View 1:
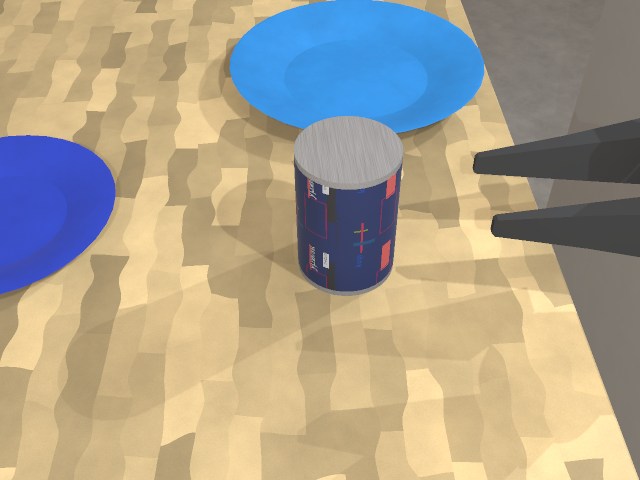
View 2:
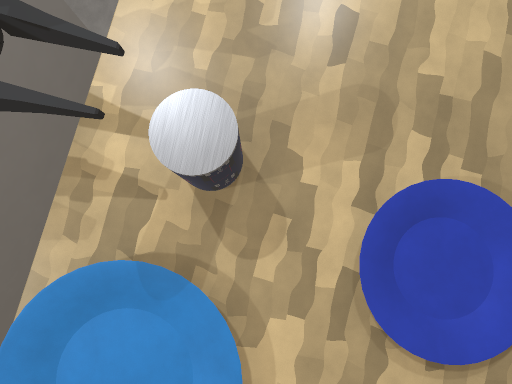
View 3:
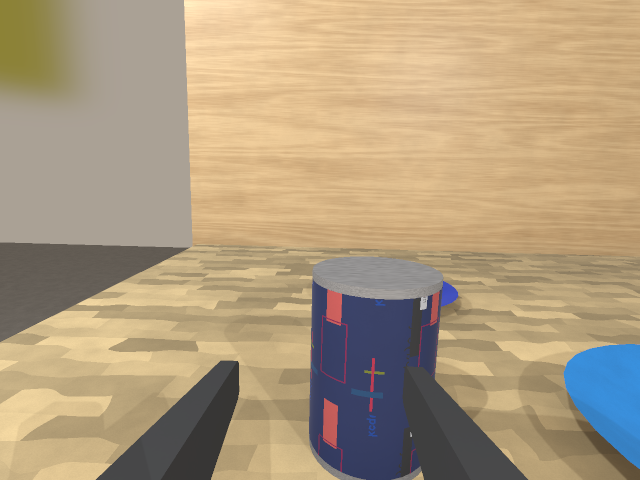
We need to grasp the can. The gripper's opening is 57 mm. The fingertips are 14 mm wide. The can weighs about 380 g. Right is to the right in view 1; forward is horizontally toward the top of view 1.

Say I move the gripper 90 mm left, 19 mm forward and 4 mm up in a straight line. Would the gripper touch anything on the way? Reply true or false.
true
